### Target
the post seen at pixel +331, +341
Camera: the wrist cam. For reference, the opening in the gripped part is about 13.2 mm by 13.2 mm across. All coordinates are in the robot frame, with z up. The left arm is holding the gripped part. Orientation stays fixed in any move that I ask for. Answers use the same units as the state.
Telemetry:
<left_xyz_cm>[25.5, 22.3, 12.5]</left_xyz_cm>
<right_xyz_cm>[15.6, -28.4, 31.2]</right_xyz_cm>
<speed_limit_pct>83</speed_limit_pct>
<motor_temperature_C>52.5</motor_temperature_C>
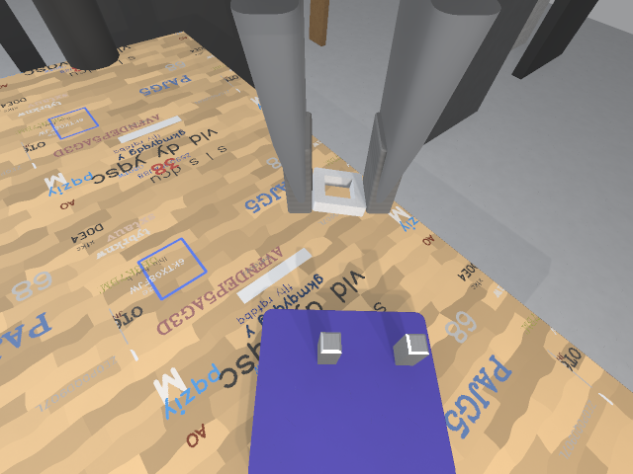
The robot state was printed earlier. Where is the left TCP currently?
[25.5, 22.3, 12.5]
